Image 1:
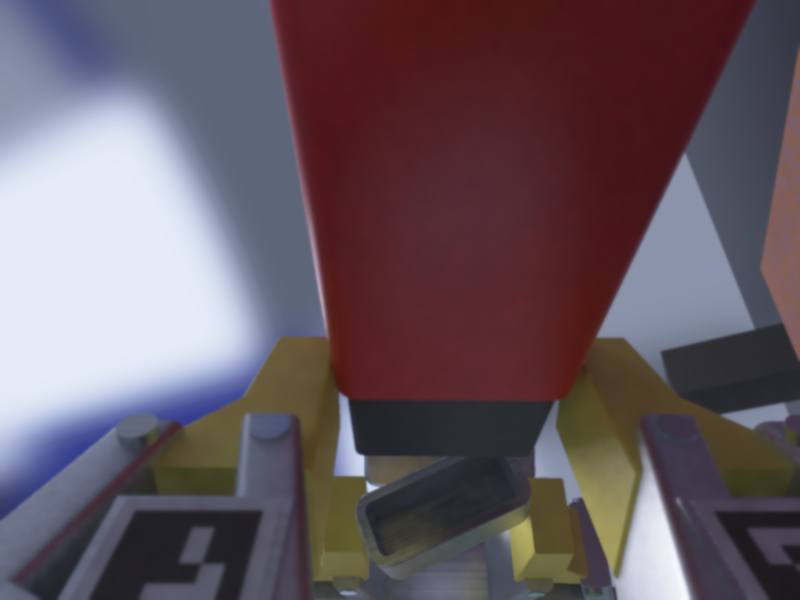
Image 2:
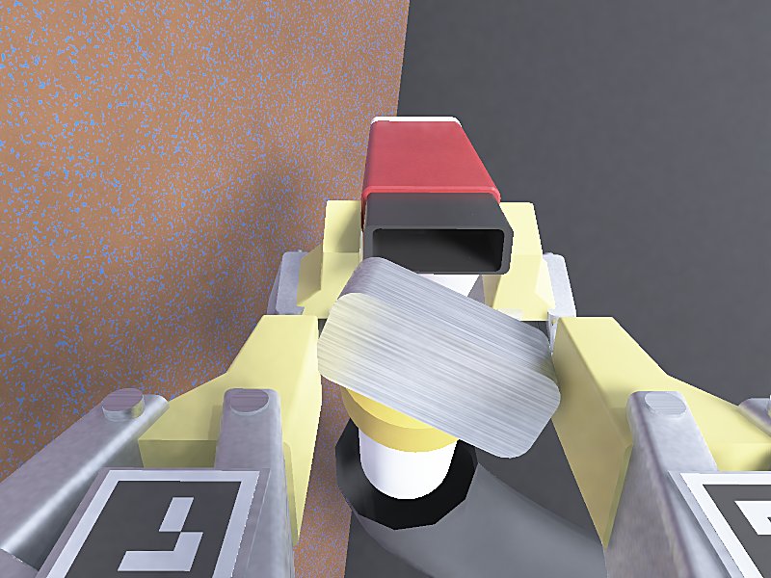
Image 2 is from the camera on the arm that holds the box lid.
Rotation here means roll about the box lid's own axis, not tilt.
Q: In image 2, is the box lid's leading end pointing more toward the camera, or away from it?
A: away
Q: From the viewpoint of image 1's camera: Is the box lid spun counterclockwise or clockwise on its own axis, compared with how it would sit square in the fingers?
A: counterclockwise
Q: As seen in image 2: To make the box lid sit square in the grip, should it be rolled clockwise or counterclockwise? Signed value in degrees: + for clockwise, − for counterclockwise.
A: -23
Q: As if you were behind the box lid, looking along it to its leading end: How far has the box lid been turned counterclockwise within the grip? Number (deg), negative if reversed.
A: -23
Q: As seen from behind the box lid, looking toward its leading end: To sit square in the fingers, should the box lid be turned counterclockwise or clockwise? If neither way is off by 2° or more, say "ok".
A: counterclockwise
